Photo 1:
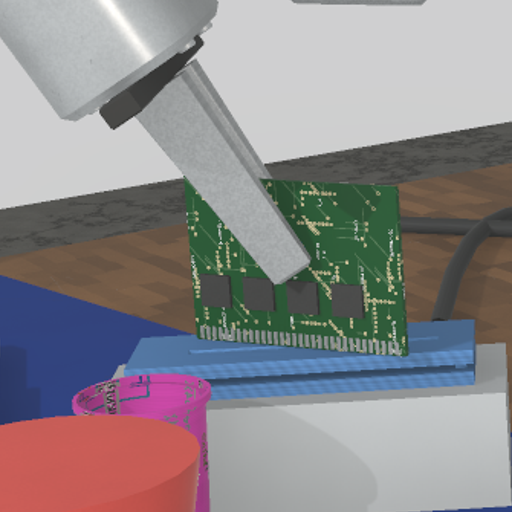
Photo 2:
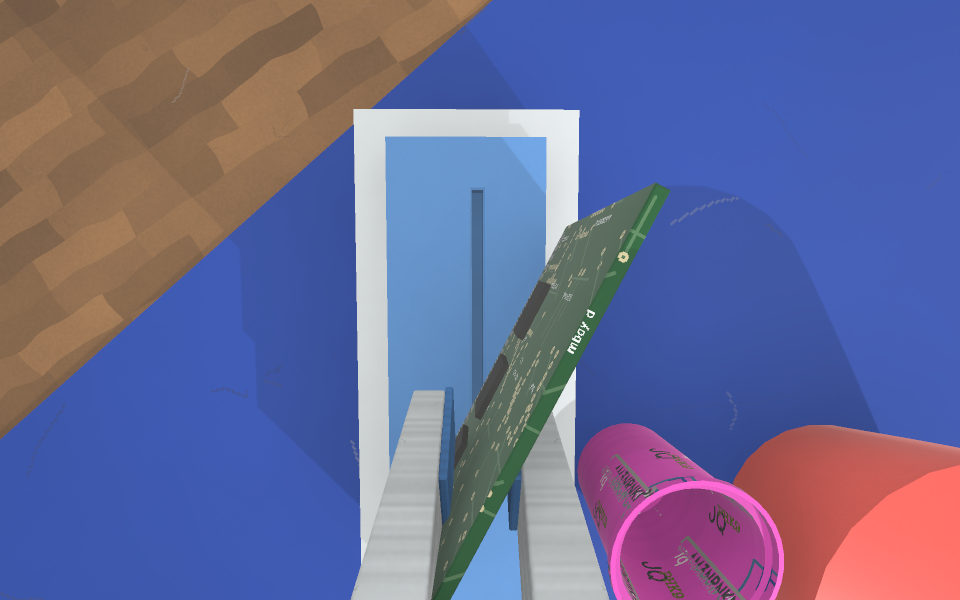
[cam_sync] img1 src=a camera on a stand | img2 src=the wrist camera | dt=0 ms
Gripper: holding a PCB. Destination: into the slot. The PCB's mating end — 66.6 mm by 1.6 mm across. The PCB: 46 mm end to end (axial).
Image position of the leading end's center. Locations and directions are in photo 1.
(300, 347)

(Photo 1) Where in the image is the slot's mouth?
(314, 345)

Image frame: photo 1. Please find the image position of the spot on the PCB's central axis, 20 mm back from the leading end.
(295, 275)

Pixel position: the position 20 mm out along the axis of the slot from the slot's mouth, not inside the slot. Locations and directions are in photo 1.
(308, 274)

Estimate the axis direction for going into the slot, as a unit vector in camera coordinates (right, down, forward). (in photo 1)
[0.04, 0.98, 0.21]

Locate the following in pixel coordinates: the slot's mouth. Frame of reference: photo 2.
(477, 364)

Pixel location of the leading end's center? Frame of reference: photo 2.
(489, 381)

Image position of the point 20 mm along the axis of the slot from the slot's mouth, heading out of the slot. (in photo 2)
(478, 390)

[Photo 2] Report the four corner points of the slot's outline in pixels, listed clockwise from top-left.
(471, 193), (483, 193), (482, 527), (472, 527)

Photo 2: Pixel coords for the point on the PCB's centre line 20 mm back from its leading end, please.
(491, 413)

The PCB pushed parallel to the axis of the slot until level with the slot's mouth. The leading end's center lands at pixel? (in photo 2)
(489, 381)

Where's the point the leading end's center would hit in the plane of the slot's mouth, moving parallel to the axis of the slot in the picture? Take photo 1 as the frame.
(300, 348)

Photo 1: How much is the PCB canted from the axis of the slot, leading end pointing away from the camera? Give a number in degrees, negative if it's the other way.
-1

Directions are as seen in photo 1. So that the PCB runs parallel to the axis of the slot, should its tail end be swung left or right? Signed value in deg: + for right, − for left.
0

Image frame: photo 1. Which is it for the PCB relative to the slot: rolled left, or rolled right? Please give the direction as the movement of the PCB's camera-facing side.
Left

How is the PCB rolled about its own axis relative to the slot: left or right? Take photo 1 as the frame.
Left

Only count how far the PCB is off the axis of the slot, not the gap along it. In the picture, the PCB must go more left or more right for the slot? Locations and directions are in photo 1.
More right

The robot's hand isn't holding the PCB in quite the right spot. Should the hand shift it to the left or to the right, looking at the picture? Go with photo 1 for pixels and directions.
It should shift it to the right.

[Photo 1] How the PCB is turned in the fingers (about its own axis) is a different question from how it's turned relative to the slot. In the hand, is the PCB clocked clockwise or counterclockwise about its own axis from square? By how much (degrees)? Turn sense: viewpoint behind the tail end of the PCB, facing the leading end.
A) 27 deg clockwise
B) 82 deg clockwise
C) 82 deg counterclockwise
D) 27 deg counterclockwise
A

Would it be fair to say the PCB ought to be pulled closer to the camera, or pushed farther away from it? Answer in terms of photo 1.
pushed

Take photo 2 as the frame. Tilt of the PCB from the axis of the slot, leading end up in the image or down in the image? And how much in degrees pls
0 deg

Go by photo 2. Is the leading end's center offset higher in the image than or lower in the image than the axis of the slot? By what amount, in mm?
3.4 mm lower

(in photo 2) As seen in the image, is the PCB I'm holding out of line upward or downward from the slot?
downward
